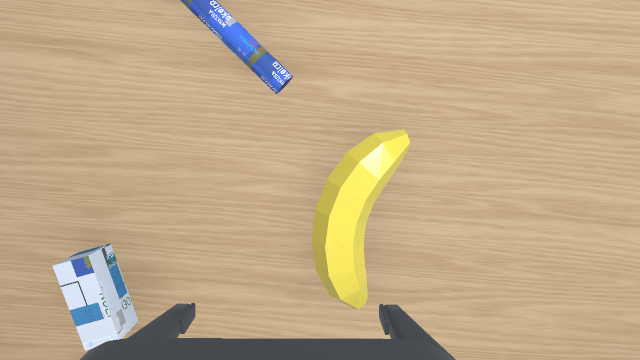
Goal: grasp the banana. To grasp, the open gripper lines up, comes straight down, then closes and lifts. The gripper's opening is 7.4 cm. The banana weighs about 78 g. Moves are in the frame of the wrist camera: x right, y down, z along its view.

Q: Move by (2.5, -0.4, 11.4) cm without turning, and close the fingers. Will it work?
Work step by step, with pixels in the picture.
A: Open fingertips: (283, 250) and (391, 250)
Their height above the table: 1.0 cm
Way in: clear.
The fingers overlap it by 2.0 cm from their tips.
Width at the pads: 3.4 cm
Once gripped, the pads press on it about 5° from head-on.
Weight: about 78 g
Center of mass: (351, 217), 2.6 cm horizontally from the middle of where it's gripped
The pads can hold that.
Answer: Yes

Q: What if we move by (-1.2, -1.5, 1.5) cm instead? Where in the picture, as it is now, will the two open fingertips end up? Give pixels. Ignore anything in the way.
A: (179, 264) and (347, 265)

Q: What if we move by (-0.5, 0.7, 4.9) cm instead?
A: (214, 293) and (355, 294)

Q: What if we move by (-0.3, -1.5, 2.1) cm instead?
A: (204, 260) and (366, 261)

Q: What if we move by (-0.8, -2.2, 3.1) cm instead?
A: (199, 243) and (352, 244)

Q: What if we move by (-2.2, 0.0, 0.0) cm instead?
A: (141, 309) and (325, 310)

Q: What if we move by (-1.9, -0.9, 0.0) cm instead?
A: (147, 287) and (331, 288)

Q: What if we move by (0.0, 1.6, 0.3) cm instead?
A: (198, 345) and (377, 345)

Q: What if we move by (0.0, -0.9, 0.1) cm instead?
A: (196, 285) and (378, 286)
